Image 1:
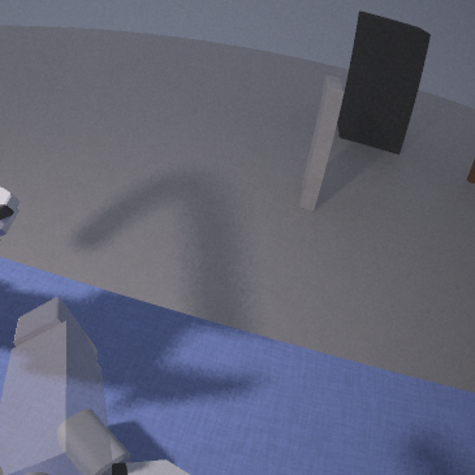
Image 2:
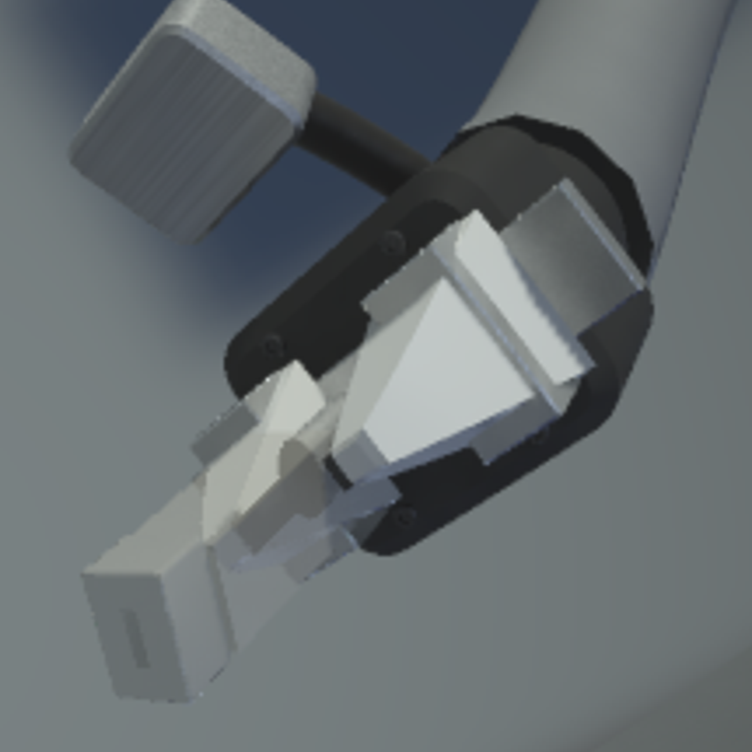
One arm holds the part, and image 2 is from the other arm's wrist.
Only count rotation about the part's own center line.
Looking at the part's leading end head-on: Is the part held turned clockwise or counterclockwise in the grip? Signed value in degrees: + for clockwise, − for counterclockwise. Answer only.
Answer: 29.3
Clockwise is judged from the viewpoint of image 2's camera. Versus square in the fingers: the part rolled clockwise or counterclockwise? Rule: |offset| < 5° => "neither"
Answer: clockwise
